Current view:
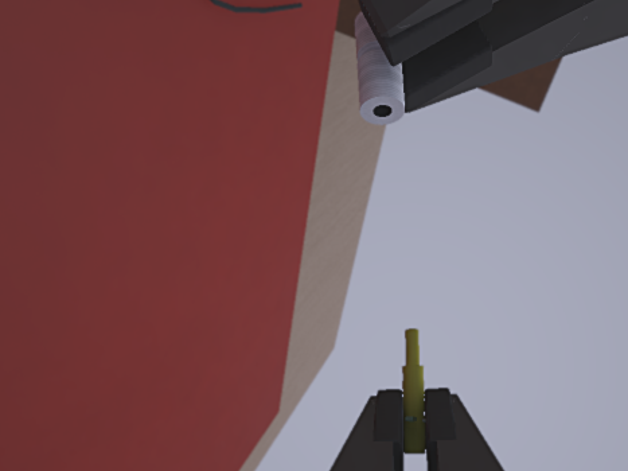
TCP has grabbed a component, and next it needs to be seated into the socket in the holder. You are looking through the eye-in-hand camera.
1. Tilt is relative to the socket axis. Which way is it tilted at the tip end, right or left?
right
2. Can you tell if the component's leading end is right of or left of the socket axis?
Right
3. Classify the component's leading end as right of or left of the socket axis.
Right
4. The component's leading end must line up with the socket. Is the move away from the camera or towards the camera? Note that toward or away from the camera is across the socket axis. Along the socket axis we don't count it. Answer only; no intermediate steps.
Towards
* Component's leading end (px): (411, 329)
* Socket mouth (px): (382, 111)
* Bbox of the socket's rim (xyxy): [372, 104, 392, 117]
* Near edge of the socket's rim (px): (381, 104)
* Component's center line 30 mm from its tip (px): (414, 437)
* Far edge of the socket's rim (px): (383, 117)
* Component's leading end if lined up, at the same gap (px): (395, 299)
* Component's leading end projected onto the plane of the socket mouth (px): (401, 181)
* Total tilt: 3°
